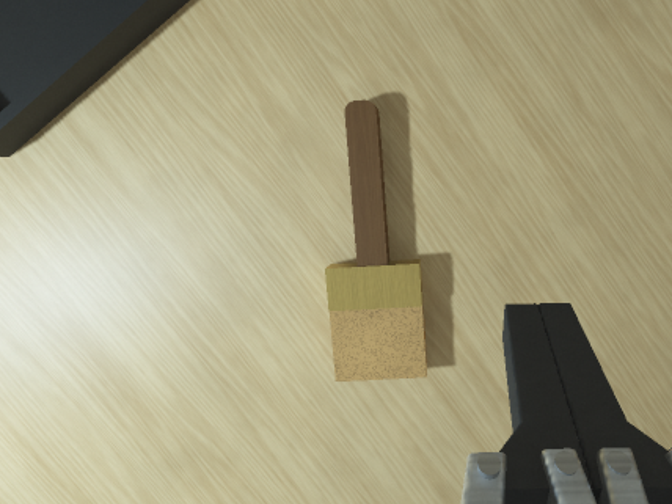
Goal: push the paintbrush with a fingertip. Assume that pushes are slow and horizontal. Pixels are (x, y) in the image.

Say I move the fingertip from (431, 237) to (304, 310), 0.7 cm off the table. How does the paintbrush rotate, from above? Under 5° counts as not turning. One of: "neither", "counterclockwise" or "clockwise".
counterclockwise
